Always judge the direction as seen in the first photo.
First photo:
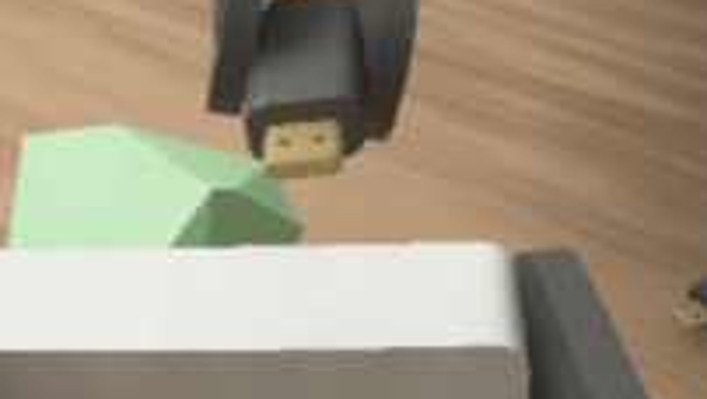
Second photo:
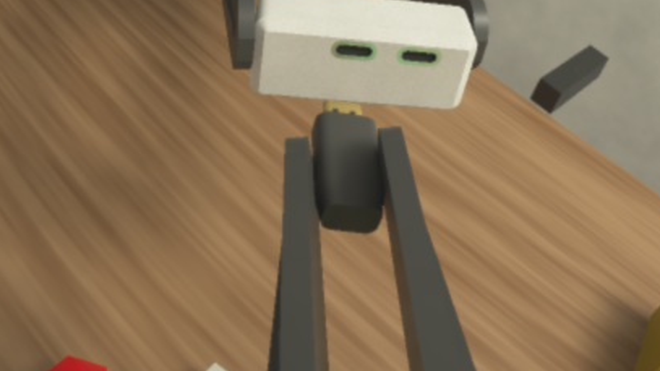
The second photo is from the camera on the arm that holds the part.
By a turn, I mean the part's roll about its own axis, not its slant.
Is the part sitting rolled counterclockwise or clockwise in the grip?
counterclockwise
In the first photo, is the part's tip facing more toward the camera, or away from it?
toward
